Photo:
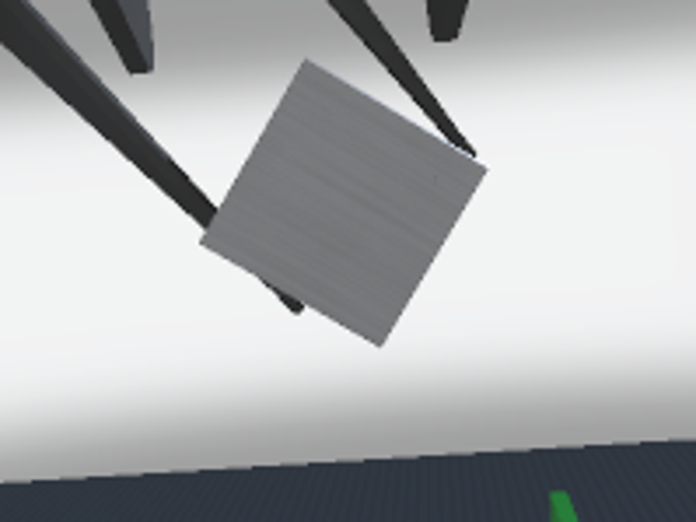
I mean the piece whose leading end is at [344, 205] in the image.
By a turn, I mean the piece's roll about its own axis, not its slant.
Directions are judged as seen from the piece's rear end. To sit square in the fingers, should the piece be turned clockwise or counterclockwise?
Counterclockwise

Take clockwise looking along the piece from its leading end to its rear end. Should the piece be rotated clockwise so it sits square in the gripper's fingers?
Yes

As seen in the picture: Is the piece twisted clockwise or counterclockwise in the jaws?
Counterclockwise
